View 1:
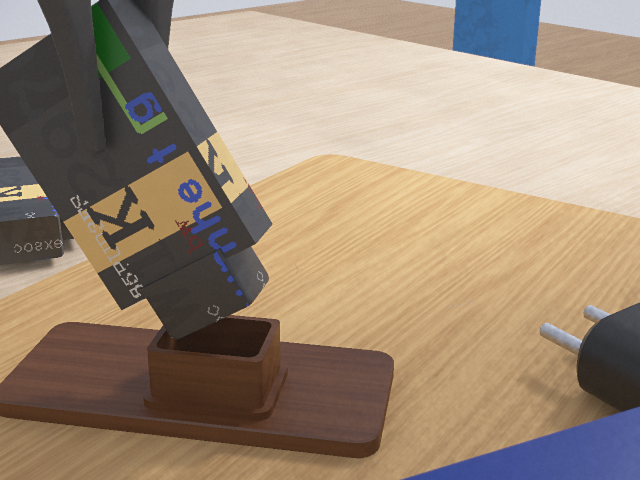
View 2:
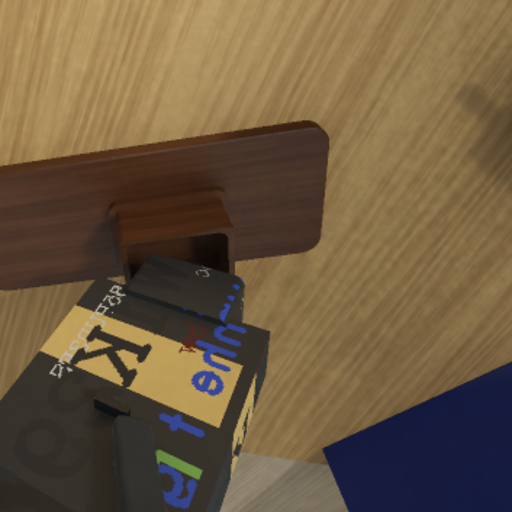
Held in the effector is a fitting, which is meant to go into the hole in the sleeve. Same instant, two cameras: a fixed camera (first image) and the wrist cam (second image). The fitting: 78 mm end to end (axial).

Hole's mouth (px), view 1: (215, 334)
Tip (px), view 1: (222, 309)
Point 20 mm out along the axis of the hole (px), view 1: (211, 265)
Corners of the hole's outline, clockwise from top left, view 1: (177, 313), (273, 321), (256, 358), (153, 348)
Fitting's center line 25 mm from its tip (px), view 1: (170, 226)
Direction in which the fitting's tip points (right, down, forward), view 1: [0.50, 0.84, 0.20]
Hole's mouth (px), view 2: (178, 265)
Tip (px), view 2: (195, 289)
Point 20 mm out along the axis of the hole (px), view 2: (193, 321)
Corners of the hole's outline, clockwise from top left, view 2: (125, 245), (228, 231), (229, 284), (133, 296)
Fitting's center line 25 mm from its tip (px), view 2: (156, 359)
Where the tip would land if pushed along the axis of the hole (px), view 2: (189, 267)
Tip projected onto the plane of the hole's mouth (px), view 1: (224, 337)
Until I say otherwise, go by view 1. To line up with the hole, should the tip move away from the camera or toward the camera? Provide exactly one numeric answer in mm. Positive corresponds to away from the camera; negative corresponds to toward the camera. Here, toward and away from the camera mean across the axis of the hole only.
2
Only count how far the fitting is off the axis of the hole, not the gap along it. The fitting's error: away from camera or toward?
Toward the camera.
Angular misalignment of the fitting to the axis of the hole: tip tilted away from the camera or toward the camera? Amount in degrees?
14 deg toward
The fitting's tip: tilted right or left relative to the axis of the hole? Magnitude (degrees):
28 deg right
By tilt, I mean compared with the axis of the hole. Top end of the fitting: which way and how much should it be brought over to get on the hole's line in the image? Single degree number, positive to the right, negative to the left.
28°
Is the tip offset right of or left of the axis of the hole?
Right
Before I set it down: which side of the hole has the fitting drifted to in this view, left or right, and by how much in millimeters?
Right, 2 millimeters
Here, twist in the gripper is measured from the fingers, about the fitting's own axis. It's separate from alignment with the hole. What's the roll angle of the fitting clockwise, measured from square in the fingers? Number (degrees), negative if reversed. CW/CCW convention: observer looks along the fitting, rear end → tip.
-19
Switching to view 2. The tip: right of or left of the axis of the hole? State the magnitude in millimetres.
3 mm right
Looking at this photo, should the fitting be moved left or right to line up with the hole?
It should be moved left.
